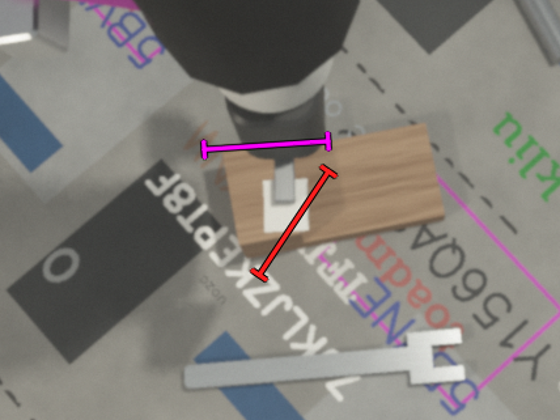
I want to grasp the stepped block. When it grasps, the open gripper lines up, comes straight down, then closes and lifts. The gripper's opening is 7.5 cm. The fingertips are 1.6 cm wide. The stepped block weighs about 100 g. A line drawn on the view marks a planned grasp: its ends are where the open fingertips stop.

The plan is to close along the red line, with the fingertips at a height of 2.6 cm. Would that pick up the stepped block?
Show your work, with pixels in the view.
Open fingertips: (259, 275) and (328, 171)
Way in: clear.
The fingers overlap it by 1.6 cm from their tips.
They meet a corner or a slope.
That's too steep for friction to hold.
Answer: No.
